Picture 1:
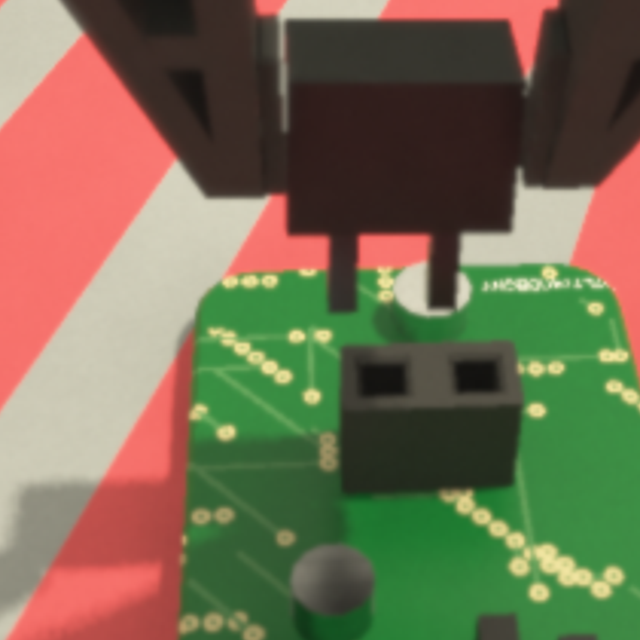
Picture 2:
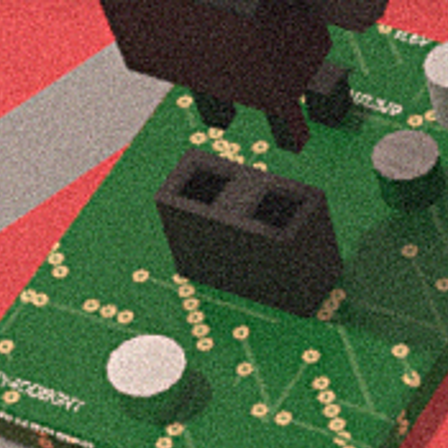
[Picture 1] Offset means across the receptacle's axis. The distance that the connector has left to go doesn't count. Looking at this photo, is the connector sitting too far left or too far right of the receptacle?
It's sitting too far left.

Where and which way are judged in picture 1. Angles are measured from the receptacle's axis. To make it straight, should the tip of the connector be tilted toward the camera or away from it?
The tip should be tilted 5° away from the camera.

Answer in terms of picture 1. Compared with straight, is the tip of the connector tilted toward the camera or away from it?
The tip is tilted 5° toward the camera.

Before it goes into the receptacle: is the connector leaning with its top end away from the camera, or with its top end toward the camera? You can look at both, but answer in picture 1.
away

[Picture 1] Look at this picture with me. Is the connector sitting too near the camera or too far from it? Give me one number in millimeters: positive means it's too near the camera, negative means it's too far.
+1.2 mm

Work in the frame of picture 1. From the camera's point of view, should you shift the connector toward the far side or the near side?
The far side
